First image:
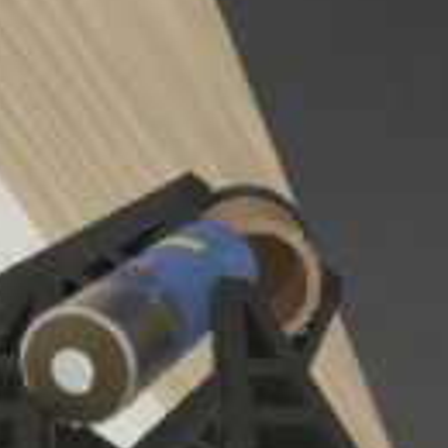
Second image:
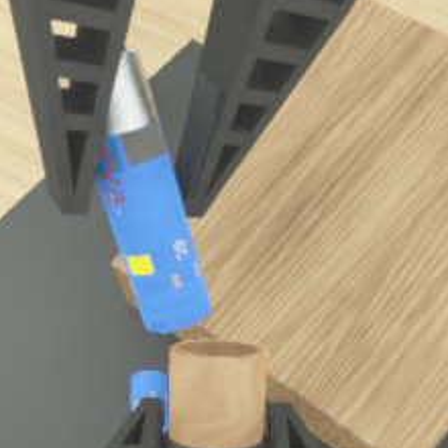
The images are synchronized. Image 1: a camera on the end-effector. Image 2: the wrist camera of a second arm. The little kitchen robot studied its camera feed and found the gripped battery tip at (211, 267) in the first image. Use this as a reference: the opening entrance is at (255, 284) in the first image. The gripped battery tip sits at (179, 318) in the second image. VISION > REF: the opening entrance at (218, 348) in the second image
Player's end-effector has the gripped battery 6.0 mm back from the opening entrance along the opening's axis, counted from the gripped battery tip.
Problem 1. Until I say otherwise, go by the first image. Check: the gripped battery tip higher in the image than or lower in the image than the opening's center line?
Higher
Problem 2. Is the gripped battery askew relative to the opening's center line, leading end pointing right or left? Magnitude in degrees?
Right, 21°
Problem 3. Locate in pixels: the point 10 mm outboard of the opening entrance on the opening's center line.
(261, 301)
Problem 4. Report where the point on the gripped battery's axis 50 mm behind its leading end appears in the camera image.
(75, 369)
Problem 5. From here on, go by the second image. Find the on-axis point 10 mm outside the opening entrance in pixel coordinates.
(220, 300)
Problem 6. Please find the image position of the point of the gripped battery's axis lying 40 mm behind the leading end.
(117, 117)
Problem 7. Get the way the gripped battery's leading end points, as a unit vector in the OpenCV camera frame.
[0.25, 0.85, 0.46]
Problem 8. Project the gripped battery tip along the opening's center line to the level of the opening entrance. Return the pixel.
(178, 347)
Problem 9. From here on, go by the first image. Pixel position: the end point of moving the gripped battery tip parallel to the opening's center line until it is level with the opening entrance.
(208, 257)
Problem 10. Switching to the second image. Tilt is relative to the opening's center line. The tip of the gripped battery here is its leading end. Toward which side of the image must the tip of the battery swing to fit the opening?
Left
